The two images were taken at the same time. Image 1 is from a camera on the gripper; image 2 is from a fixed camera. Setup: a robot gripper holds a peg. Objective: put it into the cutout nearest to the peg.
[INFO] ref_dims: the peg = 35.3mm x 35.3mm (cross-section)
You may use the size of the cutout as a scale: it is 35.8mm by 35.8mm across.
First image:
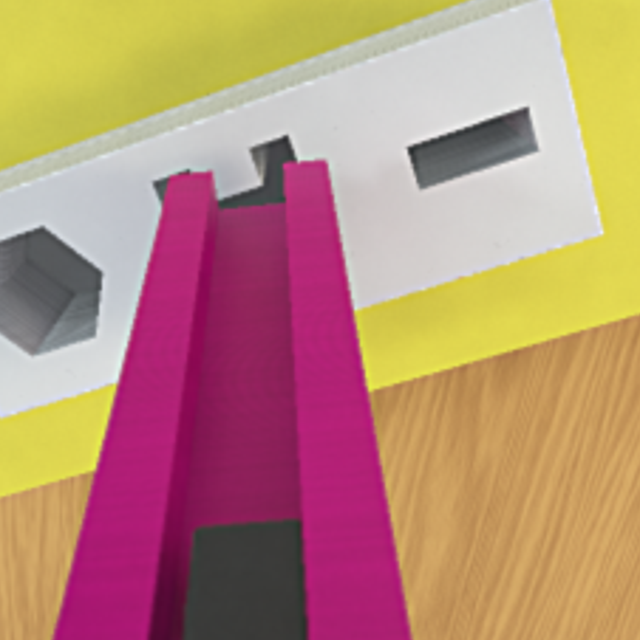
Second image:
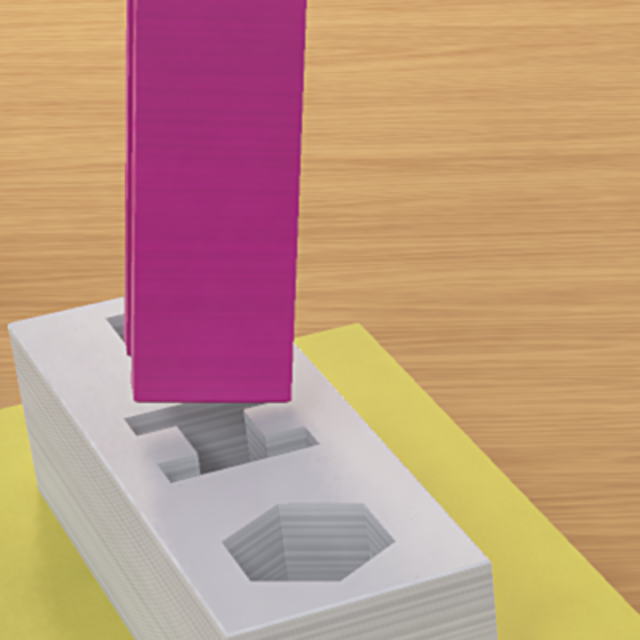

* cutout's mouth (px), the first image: (244, 225)
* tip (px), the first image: (257, 234)
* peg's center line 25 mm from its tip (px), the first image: (256, 287)
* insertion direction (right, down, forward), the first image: [0.05, -0.38, 0.92]
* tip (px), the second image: (206, 373)
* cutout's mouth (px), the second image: (220, 431)
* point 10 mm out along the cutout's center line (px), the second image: (215, 393)
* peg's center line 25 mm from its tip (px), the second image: (208, 273)
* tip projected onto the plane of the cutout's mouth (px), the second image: (213, 423)
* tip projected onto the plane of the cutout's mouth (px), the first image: (260, 218)

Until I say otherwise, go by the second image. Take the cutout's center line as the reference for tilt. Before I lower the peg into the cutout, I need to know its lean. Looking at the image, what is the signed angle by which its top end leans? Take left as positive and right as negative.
-8°

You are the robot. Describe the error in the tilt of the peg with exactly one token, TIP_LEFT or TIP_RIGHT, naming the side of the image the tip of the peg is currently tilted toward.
TIP_LEFT

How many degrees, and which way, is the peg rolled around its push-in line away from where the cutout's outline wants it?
14° clockwise.

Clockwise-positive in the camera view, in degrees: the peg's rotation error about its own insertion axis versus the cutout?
14°

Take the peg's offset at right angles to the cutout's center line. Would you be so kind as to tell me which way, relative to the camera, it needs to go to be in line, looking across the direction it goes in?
Toward the camera

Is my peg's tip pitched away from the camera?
No.

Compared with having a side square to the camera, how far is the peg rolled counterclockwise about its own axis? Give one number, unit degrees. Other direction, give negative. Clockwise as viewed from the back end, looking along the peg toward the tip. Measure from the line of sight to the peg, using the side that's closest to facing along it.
5

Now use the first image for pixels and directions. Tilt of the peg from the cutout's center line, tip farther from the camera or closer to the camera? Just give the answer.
closer

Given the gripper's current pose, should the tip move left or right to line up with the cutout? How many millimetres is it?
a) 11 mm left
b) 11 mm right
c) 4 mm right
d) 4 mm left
d

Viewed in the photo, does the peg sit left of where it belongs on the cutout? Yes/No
No
